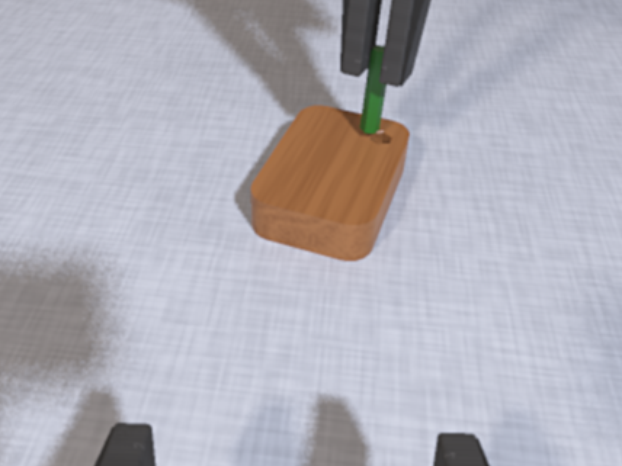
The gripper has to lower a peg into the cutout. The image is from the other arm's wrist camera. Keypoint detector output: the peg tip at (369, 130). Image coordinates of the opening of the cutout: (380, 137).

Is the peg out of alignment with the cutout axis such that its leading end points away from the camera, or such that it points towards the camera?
Towards
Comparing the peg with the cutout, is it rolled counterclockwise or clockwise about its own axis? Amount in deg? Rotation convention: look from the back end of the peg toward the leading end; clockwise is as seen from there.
Can't tell exactly from this view: probably between 32° clockwise and 2° clockwise. I'd look again from closer, or from another side.
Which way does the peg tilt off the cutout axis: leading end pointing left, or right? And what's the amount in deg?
1° left
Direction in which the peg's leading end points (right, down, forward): [-0.05, 0.80, 0.60]
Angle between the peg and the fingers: 0°
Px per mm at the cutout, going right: 2.7
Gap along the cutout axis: 3 mm
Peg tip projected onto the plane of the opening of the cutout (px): (368, 135)
